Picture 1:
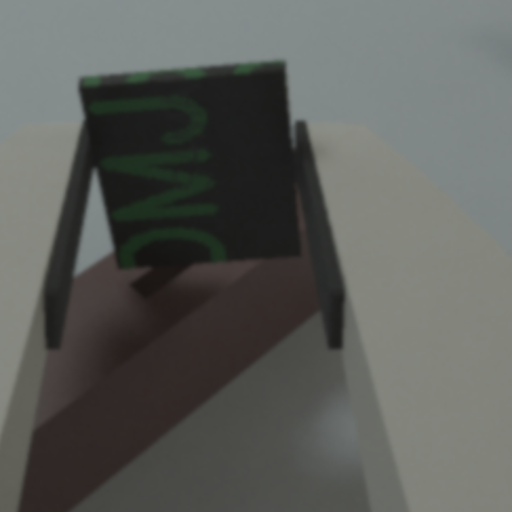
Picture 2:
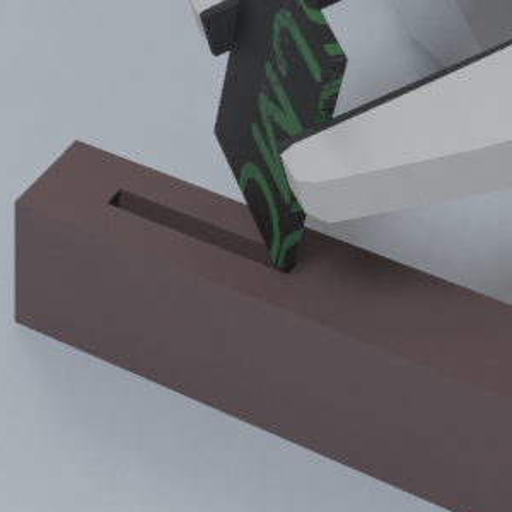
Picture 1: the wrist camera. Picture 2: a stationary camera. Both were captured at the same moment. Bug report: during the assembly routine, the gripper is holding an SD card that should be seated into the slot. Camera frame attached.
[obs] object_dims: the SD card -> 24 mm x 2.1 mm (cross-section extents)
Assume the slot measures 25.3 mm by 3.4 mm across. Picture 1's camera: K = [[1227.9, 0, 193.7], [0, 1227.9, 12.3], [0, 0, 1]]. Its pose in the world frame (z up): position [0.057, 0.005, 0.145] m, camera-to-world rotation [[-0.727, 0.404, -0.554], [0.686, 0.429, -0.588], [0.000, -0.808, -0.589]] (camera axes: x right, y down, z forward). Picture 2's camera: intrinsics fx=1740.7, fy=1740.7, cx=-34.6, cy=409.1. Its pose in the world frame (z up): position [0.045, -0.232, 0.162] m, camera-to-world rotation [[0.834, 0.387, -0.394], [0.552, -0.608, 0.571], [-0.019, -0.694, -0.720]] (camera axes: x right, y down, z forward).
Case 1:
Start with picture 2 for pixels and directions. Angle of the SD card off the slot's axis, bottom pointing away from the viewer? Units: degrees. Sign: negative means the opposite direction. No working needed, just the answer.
5

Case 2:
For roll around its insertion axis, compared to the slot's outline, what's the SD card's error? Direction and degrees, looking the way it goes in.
Clockwise 43°

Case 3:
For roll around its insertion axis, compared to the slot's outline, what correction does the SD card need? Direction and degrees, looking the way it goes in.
Counterclockwise 43°

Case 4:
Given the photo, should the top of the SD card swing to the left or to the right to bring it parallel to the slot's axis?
left

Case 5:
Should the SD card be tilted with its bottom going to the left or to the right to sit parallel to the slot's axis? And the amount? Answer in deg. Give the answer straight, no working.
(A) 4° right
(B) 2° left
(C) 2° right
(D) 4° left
A

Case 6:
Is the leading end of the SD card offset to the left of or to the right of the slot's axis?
right

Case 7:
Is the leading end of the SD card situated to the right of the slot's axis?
yes

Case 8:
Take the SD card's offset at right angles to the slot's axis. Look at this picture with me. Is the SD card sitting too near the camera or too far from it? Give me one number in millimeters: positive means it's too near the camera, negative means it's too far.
-2.7 mm

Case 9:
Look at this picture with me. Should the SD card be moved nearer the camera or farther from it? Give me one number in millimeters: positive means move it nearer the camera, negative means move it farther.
+2.7 mm
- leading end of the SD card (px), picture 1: [209, 258]
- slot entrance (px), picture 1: [206, 242]
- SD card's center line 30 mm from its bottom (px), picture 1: [183, 86]
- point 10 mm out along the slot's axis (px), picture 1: [207, 189]
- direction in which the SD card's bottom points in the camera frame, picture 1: [0.11, 0.78, 0.61]
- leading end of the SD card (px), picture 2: [251, 197]
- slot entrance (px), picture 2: [201, 230]
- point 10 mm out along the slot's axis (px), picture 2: [208, 166]
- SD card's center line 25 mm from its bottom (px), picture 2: [288, 38]
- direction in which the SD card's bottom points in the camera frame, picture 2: [-0.04, 0.62, 0.78]
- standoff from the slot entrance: 3.7 mm
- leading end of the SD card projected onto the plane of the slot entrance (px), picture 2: [248, 220]
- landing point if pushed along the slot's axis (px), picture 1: [209, 277]

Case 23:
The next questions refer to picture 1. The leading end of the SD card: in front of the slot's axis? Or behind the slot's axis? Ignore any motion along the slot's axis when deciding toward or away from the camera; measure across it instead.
in front

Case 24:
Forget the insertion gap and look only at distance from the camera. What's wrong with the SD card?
Too close to the camera.

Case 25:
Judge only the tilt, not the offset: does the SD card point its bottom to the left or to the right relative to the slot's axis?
right

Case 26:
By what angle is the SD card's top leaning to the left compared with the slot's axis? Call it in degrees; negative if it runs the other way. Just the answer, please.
6
